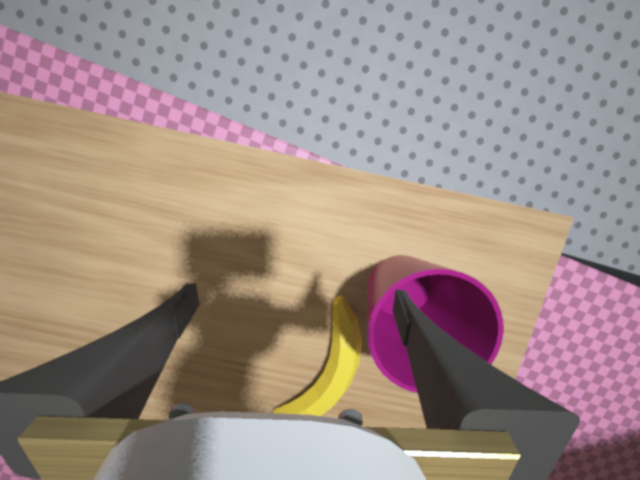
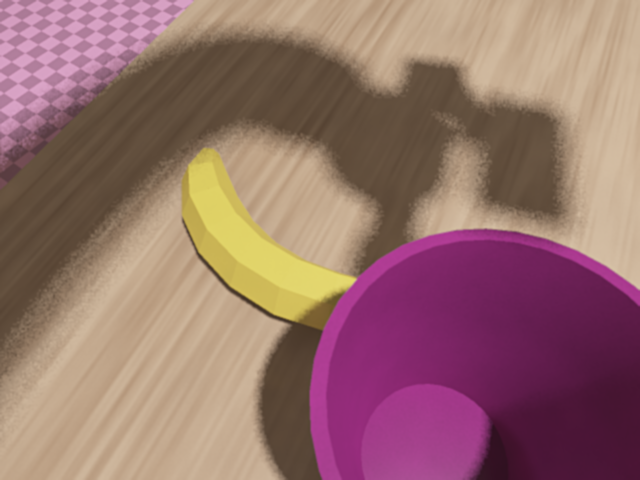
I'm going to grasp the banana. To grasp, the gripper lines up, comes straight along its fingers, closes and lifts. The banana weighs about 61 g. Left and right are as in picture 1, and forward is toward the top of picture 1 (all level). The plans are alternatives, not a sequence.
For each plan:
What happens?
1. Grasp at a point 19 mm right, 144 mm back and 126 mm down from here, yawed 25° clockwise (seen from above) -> The fingers miss it, and close on air.
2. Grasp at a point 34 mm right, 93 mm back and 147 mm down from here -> It's held firmly, and lifts cleanly.
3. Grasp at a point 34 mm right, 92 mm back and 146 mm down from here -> It's held firmly, and lifts cleanly.
